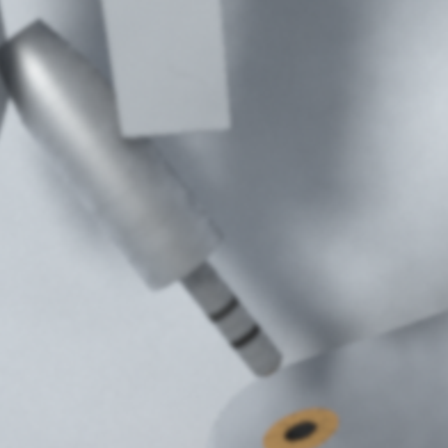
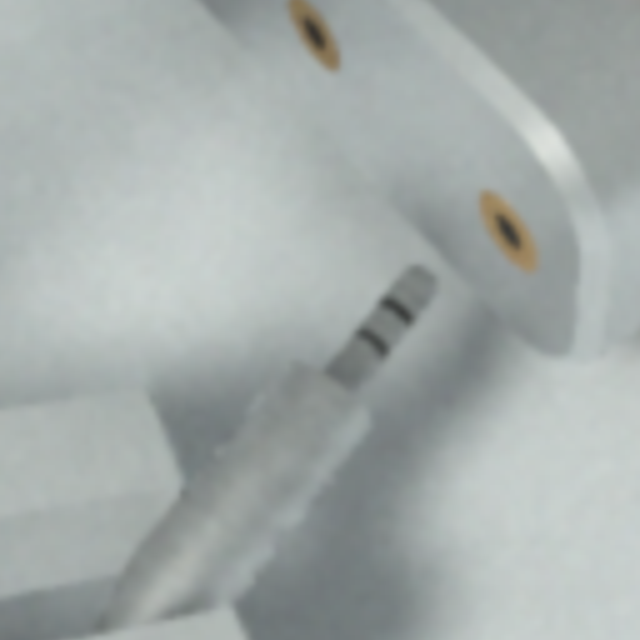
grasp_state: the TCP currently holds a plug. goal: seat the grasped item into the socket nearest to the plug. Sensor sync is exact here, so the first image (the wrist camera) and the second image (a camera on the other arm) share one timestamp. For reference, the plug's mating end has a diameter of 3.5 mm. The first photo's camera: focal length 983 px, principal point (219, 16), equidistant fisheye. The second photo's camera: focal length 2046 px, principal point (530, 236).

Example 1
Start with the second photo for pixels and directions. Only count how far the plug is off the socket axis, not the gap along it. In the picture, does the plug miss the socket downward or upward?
It misses upward in the picture.

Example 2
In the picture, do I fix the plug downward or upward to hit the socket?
Fix it downward in the picture.

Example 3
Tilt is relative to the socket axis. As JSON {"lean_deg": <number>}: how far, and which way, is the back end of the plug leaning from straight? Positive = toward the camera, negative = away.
{"lean_deg": 4}

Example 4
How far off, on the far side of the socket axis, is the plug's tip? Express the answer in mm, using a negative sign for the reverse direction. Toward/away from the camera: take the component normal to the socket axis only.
-1.7

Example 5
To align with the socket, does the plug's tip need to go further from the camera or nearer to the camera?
further

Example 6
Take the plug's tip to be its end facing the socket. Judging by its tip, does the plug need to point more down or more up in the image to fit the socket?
down

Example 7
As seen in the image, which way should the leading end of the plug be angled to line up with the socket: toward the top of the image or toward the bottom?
bottom
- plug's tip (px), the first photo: (271, 369)
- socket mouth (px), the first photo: (300, 431)
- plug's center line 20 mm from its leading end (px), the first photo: (149, 214)
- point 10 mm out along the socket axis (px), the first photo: (269, 354)
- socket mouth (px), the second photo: (508, 231)
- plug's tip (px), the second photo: (426, 274)
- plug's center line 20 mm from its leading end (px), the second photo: (285, 451)
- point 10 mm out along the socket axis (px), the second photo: (418, 290)
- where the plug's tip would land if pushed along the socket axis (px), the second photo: (509, 220)
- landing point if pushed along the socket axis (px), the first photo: (300, 441)
